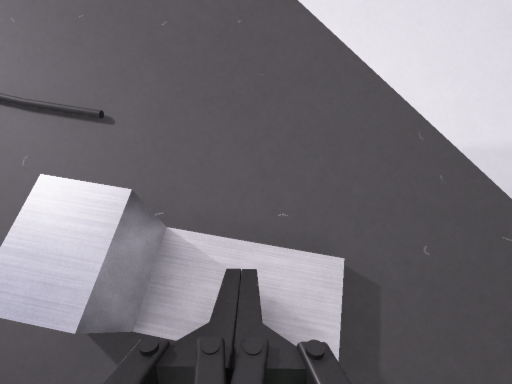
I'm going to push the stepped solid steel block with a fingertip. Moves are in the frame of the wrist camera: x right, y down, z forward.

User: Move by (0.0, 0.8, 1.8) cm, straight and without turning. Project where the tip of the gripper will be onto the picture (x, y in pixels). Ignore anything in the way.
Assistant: (244, 293)

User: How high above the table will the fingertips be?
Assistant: 3.6 cm

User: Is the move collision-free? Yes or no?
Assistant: Yes
